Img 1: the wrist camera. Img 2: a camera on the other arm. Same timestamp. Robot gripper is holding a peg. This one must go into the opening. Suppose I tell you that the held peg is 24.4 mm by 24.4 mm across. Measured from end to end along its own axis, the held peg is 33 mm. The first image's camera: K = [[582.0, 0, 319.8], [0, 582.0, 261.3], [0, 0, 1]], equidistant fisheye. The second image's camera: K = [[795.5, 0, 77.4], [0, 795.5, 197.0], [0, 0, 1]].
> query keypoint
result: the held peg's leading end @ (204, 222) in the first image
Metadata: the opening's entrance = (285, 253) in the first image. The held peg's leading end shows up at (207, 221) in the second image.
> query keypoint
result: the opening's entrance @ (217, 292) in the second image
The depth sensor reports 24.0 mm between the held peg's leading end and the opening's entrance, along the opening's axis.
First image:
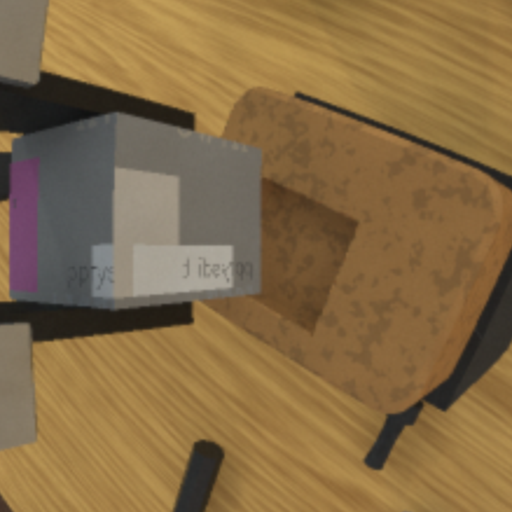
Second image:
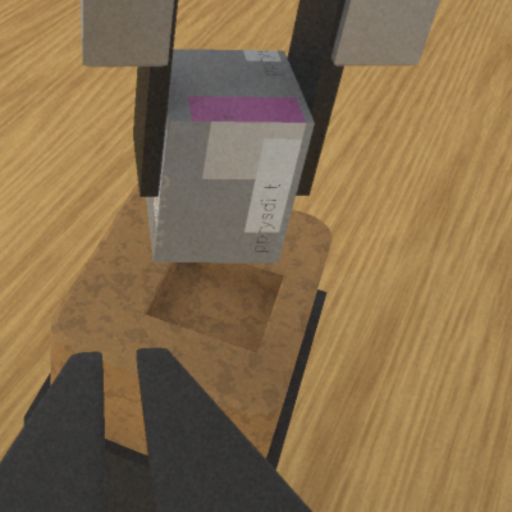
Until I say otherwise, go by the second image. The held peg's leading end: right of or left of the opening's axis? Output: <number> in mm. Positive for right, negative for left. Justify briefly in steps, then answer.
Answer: Leading end at (207, 221), opening at (217, 292)
Gap along the axis ≈ 24.0 mm
Pushed straight in, it lands at (193, 300)
Its miss has a component of 21.2 px left
Scale that way ≈ 4.48 px/mm
Offset = 21.2 / 4.48 = 4.7 mm
Final answer: -4.7
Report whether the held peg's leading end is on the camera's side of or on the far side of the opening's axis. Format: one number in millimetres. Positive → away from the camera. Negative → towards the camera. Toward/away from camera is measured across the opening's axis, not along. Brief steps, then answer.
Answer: The second image: leading end at (207, 221), opening at (217, 292)
The first image: leading end at (204, 222), opening at (285, 253)
Let g be the gap along the axis, d the offset away from the second image's camera, and s the offset to the right in the second image
s ≈ -4.7 mm
In the second image it looks 14.0 mm out along the axis: 0.7 g + 0.71 d + 0.01 s = 14.0
In the first image it looks 14.5 mm out along the axis: 0.51 g - 0.83 d + 0.23 s = 14.5
Solving: g = 24.1 mm, d = -4.0 mm
Final answer: -4.0
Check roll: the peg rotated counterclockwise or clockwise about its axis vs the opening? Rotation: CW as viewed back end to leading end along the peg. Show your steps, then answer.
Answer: Across its leading end, its midline runs from (148, 220) to (266, 221)
Matched to the opening, that would run from (152, 204) to (265, 238)
So it's rolled about 25° counterclockwise
Final answer: Counterclockwise
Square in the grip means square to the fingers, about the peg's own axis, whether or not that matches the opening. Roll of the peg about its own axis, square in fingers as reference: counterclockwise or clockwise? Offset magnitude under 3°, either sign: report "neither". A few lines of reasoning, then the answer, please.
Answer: Across its leading end, its midline runs from (148, 220) to (266, 221)
Square in the fingers, that would run from (148, 220) to (266, 221)
So it's rolled about 0°
Final answer: neither
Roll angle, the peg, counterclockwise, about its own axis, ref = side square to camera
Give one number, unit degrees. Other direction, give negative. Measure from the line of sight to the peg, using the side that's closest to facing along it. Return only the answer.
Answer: 14
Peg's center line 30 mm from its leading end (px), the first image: (72, 215)
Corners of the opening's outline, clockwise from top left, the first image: (260, 176), (358, 222), (311, 334), (221, 280)
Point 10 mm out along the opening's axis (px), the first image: (259, 253)
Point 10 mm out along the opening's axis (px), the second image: (223, 261)
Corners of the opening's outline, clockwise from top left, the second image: (181, 242), (284, 274), (257, 351), (145, 312)
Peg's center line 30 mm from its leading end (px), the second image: (228, 97)
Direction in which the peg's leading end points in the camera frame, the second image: [-0.02, 0.77, 0.64]
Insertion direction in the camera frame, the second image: [-0.02, 0.77, 0.64]
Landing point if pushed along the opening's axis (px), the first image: (275, 227)
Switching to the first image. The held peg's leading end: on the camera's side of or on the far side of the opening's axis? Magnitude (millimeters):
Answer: Far side, 2.7 mm
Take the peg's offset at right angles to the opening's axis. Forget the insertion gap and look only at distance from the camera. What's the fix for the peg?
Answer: Move it toward the camera.
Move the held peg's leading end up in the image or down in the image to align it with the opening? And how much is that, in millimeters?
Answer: Down, 5.5 mm
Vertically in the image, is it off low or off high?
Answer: High
